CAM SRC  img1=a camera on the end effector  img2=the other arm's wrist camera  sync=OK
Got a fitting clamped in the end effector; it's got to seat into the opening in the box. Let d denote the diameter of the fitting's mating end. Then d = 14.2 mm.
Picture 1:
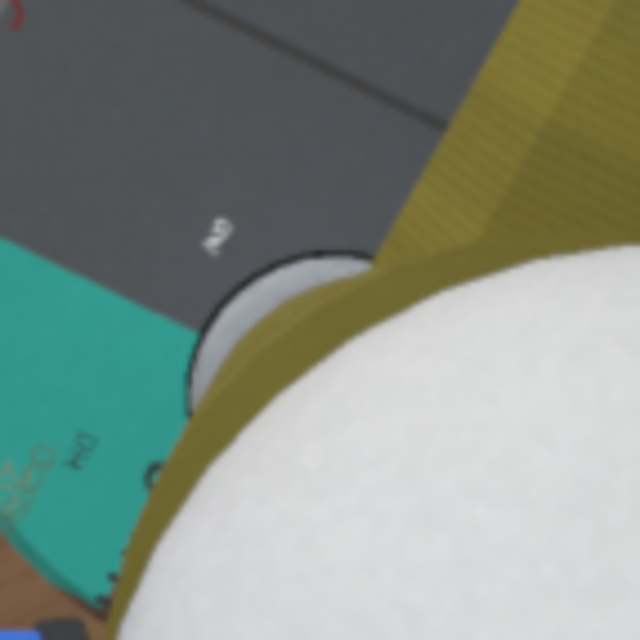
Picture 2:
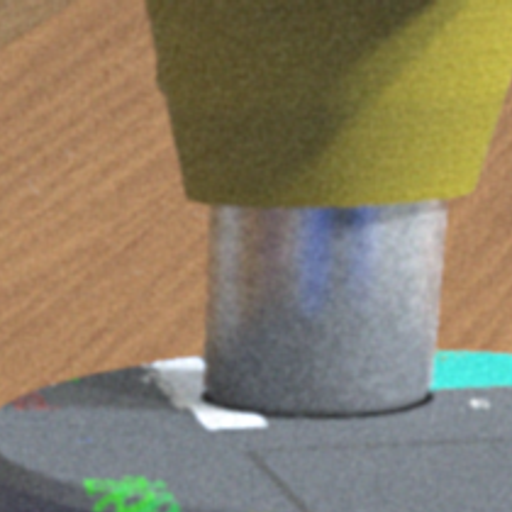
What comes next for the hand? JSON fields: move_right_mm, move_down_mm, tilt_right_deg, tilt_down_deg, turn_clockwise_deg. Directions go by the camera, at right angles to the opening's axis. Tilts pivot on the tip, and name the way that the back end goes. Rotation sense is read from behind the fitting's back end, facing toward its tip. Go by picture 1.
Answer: {"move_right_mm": 0.0, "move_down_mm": 0.0, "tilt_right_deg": 0, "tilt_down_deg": 0, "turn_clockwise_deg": 0}
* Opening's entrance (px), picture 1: (323, 387)
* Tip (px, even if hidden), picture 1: (324, 388)
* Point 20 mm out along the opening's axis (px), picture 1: (400, 484)
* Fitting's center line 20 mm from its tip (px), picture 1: (400, 486)
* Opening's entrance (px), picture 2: (315, 395)
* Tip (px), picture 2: (314, 392)
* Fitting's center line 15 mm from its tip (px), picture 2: (329, 147)
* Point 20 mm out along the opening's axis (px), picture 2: (335, 62)
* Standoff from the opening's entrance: 0.2 mm
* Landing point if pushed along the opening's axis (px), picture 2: (314, 395)
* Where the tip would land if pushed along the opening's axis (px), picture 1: (323, 388)
